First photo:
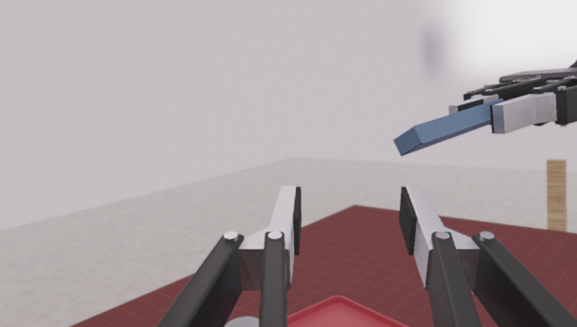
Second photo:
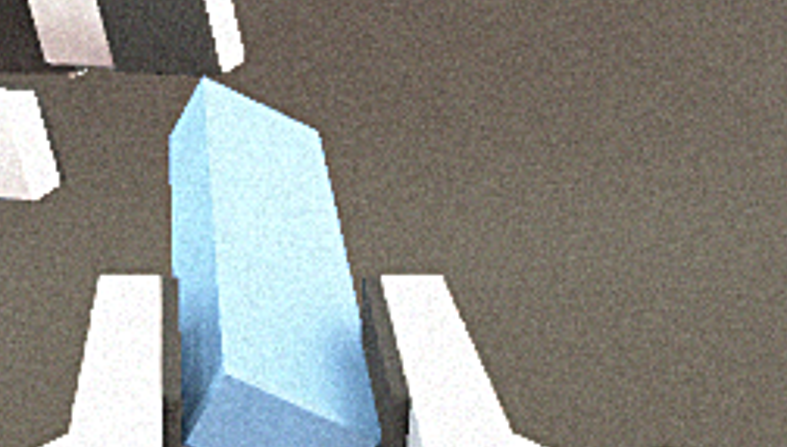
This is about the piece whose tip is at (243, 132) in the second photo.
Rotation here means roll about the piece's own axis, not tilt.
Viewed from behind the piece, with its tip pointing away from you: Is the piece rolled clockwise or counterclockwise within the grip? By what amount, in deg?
Clockwise, 27°
